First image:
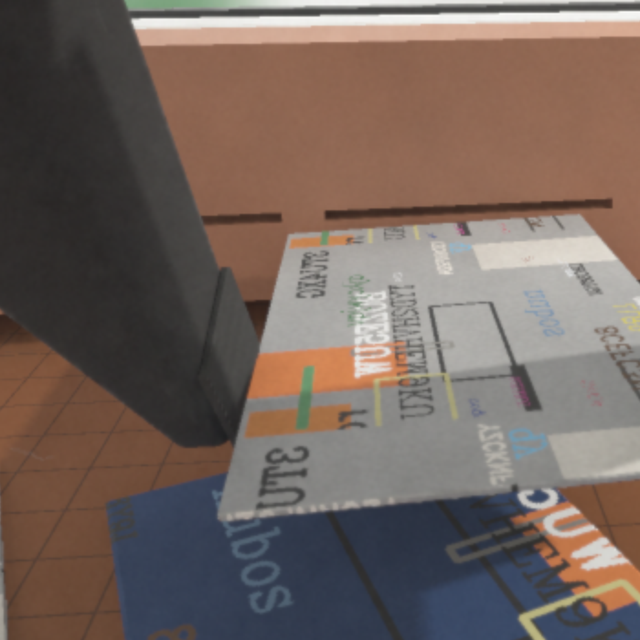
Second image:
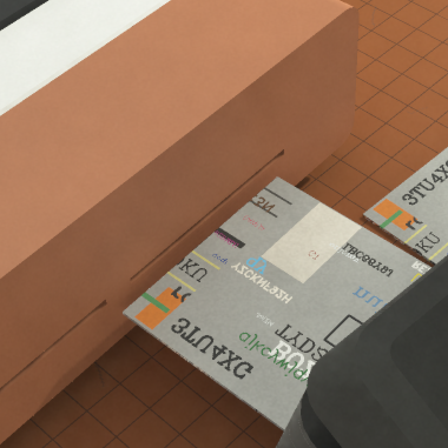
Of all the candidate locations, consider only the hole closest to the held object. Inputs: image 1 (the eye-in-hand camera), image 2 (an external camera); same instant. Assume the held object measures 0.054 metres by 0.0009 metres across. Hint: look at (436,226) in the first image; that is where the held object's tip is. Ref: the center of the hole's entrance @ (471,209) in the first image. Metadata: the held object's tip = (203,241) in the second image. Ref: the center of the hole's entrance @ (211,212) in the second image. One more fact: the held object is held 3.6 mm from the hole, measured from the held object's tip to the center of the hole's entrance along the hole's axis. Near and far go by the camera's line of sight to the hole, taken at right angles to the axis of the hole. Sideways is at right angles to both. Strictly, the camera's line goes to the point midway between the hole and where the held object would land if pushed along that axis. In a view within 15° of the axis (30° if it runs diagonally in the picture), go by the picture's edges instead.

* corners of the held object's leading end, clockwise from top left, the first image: (296,233), (572,214), (572,219), (297,237)
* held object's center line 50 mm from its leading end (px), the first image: (468,334)
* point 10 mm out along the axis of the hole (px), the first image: (478,224)
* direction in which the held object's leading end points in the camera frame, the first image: [-0.13, -0.44, 0.89]
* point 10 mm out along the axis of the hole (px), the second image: (242,232)
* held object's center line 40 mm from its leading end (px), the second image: (335,327)
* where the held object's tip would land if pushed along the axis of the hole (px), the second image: (192,234)
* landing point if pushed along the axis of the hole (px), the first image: (434,220)

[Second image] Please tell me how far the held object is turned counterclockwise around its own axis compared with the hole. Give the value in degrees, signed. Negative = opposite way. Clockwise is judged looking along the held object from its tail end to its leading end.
1

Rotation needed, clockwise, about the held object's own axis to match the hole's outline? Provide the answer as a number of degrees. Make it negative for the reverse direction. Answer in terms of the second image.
1

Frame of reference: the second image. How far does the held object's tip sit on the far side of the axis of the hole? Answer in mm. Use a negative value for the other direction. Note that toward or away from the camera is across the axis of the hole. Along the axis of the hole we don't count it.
-2

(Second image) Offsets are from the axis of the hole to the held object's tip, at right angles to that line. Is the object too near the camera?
Yes

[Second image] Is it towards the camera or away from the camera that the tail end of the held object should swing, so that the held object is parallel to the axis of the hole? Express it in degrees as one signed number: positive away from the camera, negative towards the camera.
0

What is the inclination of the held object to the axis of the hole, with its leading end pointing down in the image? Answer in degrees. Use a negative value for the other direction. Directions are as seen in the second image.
0

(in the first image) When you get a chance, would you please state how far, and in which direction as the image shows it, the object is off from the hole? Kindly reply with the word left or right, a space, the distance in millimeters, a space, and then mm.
left 7 mm

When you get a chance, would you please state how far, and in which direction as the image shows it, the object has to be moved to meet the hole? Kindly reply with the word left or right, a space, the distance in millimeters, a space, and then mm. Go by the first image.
right 7 mm
